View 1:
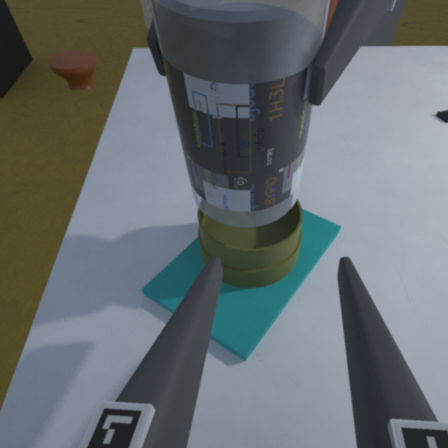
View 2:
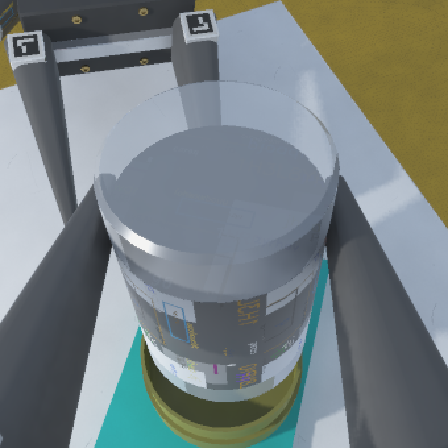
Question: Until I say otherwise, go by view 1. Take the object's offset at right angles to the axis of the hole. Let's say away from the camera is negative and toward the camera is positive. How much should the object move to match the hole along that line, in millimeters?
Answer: -2 mm

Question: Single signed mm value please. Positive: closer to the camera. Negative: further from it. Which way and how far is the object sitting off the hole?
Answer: 2

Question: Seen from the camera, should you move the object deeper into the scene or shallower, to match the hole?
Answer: Deeper

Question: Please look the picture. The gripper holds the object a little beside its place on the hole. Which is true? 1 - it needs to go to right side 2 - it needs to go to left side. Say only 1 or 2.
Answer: 1

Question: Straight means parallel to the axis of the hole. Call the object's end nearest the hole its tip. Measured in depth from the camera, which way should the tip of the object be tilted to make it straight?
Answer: Toward the camera

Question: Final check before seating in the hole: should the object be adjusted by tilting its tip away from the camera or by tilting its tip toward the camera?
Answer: It should be adjusted by tilting its tip 6° toward the camera.

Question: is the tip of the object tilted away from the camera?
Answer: yes
